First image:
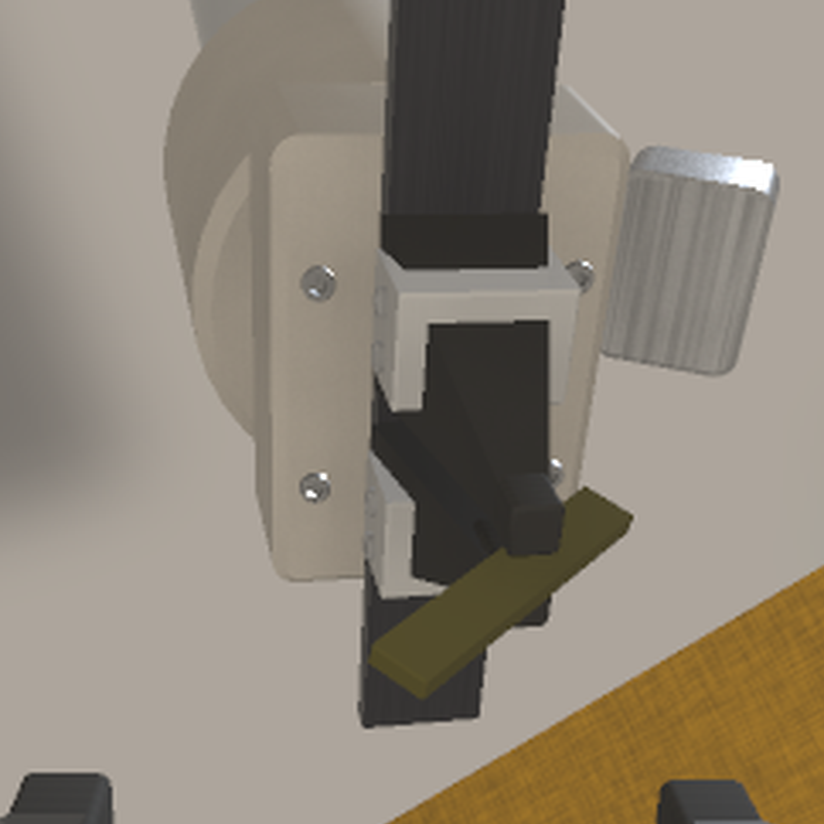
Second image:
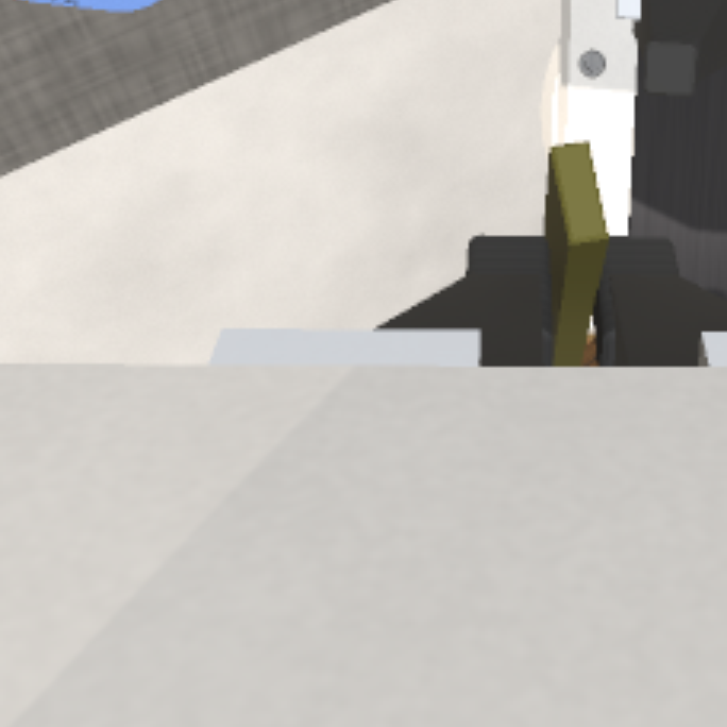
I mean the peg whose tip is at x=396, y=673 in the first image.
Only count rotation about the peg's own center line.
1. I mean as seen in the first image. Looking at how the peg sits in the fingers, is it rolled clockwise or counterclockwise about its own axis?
Clockwise

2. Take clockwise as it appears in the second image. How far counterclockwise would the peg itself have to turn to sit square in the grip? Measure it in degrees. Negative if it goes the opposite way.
-10.6

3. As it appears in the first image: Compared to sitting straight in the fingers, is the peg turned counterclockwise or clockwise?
Clockwise
